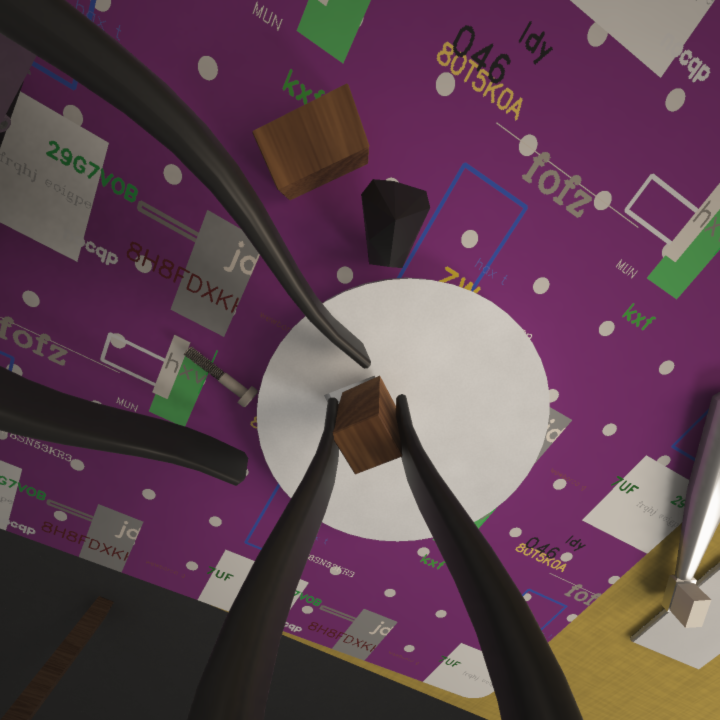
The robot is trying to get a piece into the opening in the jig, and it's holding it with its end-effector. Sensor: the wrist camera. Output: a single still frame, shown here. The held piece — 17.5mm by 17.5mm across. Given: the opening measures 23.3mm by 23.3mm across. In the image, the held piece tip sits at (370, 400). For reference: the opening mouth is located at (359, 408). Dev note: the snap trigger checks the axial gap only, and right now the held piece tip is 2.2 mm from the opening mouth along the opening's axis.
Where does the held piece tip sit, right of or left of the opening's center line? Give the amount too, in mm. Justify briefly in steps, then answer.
Leading end at (370, 400), opening at (359, 408)
Gap along the axis ≈ 2.2 mm
Pushed straight in, it lands at (370, 398)
Its miss has a component of 11.0 px right
Scale that way ≈ 2.31 px/mm
Offset = 11.0 / 2.31 = 4.8 mm
So: 4.8 mm right
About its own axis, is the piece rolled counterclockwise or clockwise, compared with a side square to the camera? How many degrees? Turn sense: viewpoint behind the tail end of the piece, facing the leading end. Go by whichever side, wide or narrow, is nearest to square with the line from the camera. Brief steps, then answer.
Across its leading end, its midline runs from (353, 408) to (388, 392)
Square to the camera, that would run from (350, 398) to (390, 402)
So it's rolled about 31° counterclockwise
So: 31 degrees counterclockwise
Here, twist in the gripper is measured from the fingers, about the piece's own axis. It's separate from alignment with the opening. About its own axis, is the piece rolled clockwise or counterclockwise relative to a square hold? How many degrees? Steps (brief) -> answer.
Across its leading end, its midline runs from (353, 408) to (388, 392)
Square in the fingers, that would run from (350, 400) to (390, 400)
So it's rolled about 25° counterclockwise
So: 25 degrees counterclockwise
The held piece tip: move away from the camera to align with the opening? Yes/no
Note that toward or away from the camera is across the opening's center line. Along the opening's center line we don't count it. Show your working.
Leading end at (370, 400), opening at (359, 408)
Gap along the axis ≈ 2.2 mm
Pushed straight in, it lands at (370, 398)
Its miss has a component of 9.7 px toward the camera
Scale that way ≈ 2.11 px/mm
Offset = 9.7 / 2.11 = 4.6 mm
So: yes
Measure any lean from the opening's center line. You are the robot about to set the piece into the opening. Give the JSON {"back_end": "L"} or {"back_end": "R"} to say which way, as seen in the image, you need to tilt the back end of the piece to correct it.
{"back_end": "R"}
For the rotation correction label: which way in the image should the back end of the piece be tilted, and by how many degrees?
Right, 4°
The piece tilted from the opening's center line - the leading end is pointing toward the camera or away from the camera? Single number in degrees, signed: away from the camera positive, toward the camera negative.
-2
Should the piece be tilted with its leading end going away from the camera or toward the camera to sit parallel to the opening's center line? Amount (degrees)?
2 degrees away
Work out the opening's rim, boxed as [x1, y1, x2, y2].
[323, 375, 394, 439]
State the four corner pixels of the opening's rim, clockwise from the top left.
(323, 395), (374, 375), (394, 421), (345, 439)
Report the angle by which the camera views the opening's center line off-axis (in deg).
26
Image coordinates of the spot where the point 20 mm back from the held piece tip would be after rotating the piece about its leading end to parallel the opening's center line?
(371, 423)
